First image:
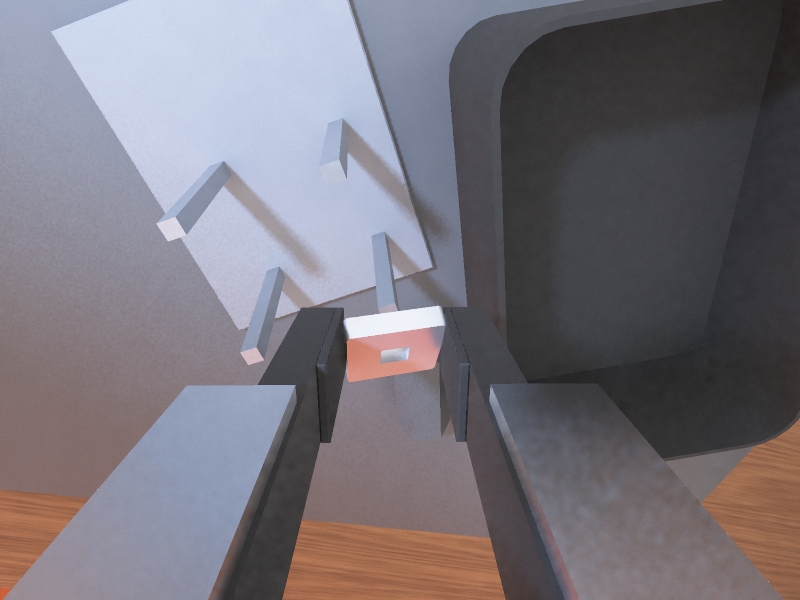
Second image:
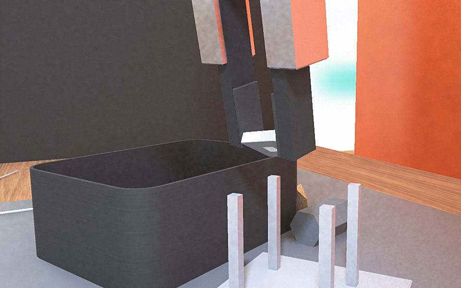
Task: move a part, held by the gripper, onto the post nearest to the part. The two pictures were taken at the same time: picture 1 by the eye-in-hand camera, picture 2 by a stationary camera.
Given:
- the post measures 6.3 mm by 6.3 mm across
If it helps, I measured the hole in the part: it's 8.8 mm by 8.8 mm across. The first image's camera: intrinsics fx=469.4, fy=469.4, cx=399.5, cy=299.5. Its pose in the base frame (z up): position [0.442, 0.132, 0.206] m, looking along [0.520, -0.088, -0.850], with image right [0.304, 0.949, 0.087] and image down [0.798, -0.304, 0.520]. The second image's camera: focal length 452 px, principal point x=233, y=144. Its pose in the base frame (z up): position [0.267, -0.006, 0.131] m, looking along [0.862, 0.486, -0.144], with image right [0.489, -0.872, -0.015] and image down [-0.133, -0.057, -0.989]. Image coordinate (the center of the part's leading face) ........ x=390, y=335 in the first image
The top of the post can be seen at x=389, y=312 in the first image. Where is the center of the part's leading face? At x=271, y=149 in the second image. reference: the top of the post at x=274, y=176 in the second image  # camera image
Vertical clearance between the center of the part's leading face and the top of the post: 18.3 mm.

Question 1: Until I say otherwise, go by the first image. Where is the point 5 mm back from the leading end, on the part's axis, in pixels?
x=393, y=349
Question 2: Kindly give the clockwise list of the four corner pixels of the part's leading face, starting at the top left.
x=343, y=318, x=442, y=304, x=429, y=350, x=344, y=363
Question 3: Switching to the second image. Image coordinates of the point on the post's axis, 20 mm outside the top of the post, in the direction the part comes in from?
x=274, y=146
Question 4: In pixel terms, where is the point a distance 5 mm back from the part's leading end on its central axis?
x=273, y=141
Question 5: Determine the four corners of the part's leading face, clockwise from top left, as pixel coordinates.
x=240, y=142, x=274, y=140, x=303, y=155, x=269, y=156
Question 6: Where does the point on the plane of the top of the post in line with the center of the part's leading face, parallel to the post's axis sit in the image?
x=271, y=177
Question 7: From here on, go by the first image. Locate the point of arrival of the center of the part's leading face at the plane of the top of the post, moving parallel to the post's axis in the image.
x=386, y=305
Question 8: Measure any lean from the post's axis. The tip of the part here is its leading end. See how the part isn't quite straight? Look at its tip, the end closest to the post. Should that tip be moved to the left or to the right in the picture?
Right
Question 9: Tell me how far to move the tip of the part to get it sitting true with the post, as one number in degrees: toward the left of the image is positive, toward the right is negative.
-5°
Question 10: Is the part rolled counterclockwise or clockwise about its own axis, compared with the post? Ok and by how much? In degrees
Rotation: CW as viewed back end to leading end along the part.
Clockwise, 19 degrees
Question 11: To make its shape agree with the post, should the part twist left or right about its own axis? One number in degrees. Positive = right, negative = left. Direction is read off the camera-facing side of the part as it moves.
-19
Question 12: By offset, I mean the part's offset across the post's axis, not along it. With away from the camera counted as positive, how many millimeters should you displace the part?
3.3 mm
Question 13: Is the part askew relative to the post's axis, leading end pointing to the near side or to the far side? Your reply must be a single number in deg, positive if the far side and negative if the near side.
-26
